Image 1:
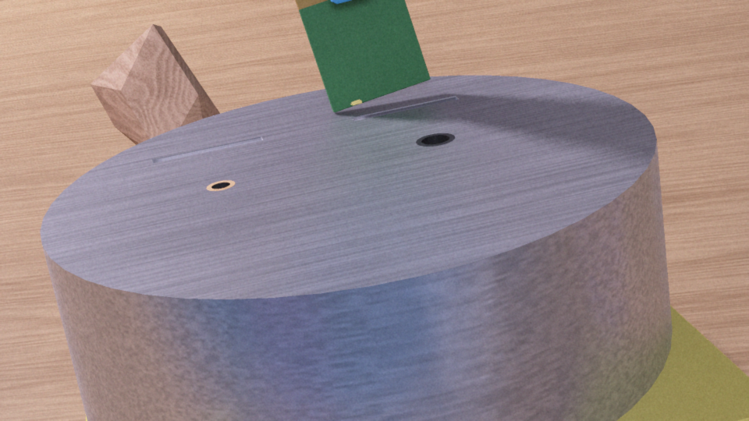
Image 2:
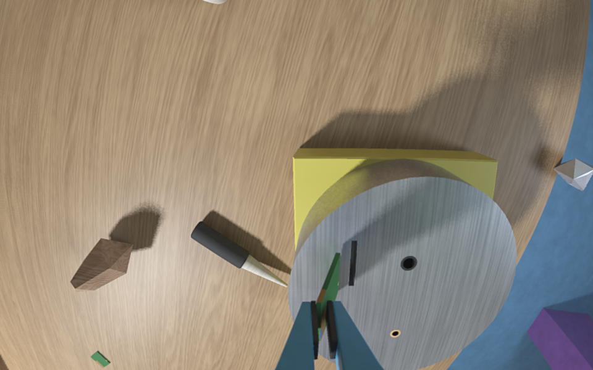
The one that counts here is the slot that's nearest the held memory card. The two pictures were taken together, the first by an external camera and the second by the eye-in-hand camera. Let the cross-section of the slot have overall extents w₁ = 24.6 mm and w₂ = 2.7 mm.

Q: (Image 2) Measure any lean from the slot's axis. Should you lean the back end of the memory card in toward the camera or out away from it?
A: toward
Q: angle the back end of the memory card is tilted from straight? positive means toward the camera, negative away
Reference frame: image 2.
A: -6°
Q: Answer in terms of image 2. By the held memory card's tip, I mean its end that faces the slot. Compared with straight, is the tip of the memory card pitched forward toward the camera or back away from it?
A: The tip is pitched forward toward the camera.
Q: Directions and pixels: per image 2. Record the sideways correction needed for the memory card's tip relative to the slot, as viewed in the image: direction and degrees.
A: Left, 15°
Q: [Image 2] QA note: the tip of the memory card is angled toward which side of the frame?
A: Right
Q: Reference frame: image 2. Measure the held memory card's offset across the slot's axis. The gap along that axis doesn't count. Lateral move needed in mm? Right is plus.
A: 7.7 mm
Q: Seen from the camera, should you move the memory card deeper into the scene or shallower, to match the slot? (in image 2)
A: Shallower
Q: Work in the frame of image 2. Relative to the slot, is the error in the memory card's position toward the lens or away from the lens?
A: Away from the lens
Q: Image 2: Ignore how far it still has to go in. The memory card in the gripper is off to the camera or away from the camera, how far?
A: Away from the camera, 2.6 mm.
